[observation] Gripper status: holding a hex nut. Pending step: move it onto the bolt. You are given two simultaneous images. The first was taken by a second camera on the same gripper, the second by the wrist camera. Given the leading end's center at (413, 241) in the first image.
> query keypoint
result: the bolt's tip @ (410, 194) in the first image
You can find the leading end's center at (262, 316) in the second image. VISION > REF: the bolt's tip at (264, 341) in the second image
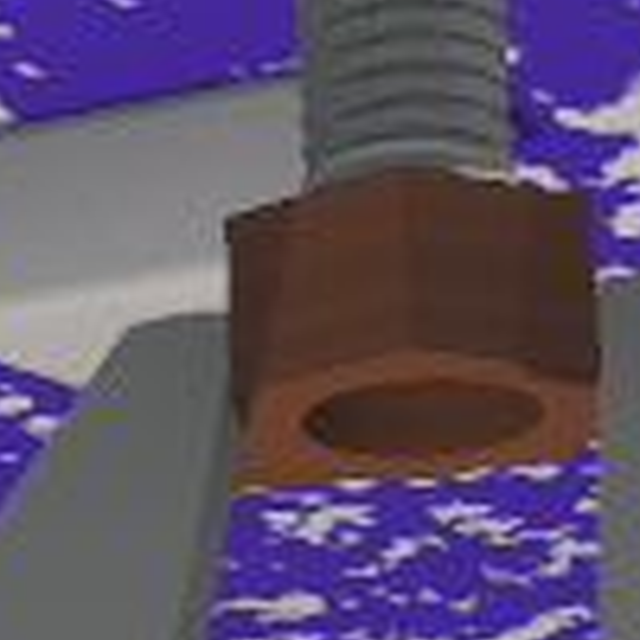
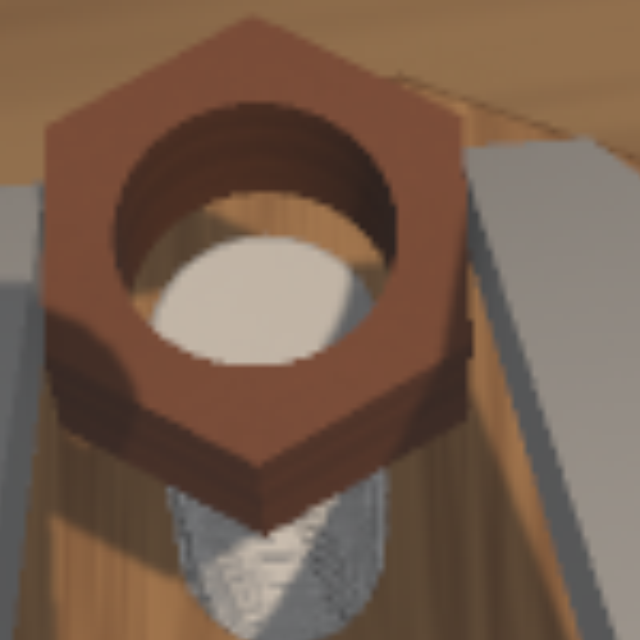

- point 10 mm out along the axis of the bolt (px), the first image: (418, 366)
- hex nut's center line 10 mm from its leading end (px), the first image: (421, 415)
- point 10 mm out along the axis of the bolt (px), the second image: (258, 262)
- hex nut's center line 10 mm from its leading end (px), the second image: (255, 233)
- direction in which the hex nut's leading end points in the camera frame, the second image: [0.05, 0.48, 0.88]
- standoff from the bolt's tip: 2.7 mm
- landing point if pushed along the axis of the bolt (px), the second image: (264, 336)
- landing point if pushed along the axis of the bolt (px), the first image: (411, 196)

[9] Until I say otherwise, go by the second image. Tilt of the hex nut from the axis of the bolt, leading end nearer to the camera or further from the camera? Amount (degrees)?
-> 0°
